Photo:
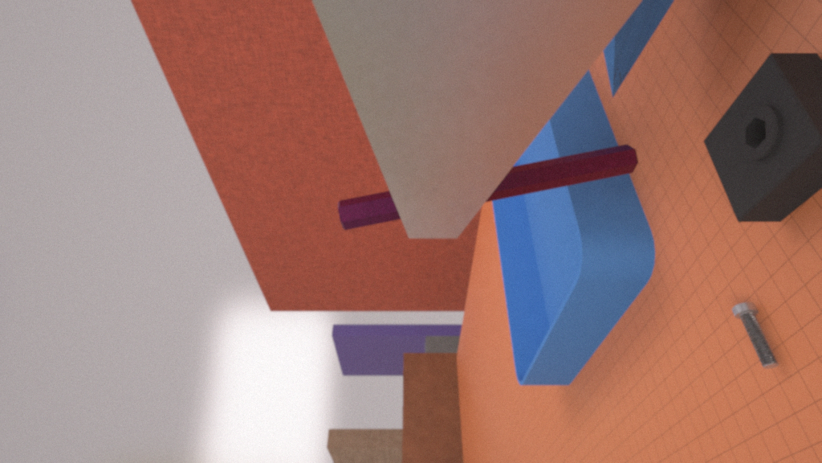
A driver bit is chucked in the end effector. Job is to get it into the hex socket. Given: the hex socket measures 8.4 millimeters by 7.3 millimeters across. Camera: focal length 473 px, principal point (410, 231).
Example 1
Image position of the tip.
(631, 158)

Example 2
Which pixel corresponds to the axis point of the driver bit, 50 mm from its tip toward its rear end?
(456, 192)

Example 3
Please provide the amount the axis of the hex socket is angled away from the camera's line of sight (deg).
55 deg

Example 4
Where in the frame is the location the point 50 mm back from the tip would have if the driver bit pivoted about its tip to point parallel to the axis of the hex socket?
(451, 158)

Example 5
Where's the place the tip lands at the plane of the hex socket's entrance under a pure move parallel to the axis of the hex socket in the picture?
(735, 158)

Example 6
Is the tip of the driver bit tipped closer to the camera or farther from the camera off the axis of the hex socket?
Farther

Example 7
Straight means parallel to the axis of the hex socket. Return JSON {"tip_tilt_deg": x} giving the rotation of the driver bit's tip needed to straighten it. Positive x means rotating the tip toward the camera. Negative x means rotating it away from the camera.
{"tip_tilt_deg": 4}

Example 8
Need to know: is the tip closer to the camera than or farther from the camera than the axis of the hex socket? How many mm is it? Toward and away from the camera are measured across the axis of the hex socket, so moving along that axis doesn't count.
Farther, 6 mm

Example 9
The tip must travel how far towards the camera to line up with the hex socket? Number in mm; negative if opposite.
6

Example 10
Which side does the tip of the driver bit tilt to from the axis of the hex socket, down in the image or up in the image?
Up

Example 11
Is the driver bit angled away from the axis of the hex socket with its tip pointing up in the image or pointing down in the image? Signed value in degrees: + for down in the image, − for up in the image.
-11

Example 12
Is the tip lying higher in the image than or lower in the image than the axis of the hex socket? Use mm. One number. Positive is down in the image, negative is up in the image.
7
